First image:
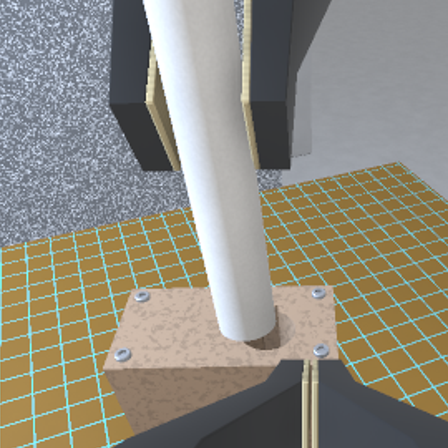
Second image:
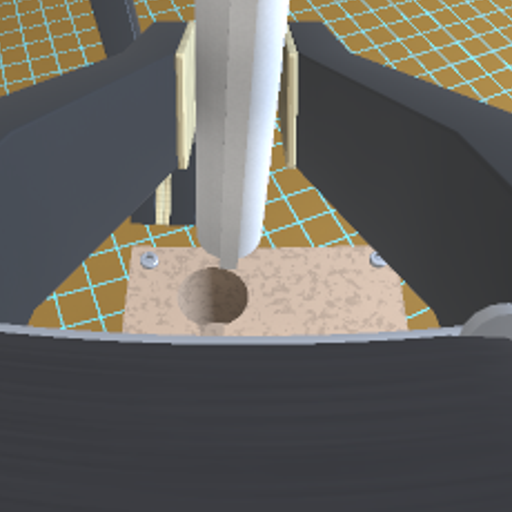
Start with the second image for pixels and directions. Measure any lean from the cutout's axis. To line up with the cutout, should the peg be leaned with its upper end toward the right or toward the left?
Its upper end should be leaned toward the left.

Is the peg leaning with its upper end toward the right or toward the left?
Its upper end is leaning toward the right.

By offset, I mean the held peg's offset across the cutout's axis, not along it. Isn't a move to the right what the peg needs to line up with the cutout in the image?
No

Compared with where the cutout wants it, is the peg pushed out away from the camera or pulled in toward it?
Pushed out

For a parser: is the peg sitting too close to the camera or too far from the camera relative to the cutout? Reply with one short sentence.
It is too far from the camera.

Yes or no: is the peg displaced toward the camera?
No

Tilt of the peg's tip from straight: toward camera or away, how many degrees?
Away, 5.2°
